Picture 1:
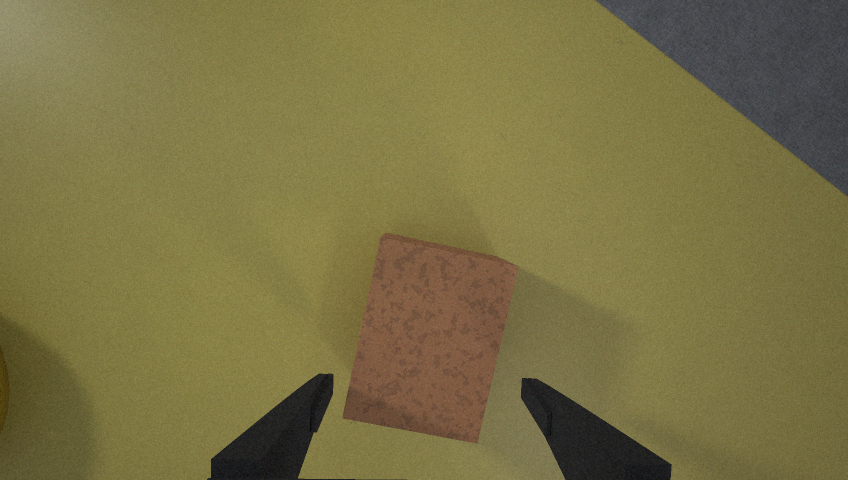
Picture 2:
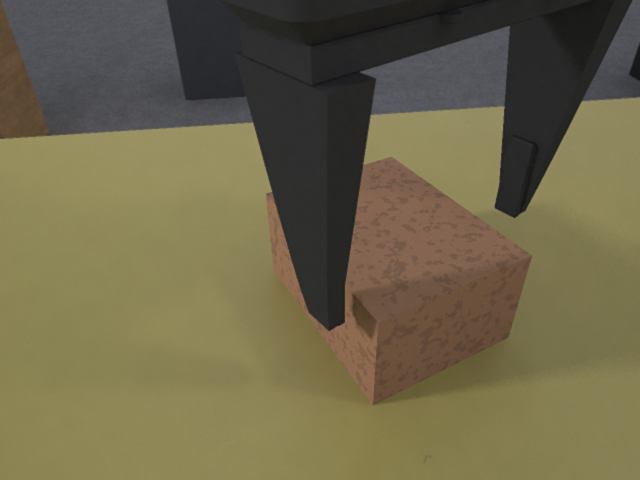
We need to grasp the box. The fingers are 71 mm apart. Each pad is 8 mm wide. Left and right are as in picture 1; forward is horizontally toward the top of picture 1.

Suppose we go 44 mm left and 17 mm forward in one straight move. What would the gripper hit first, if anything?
The box
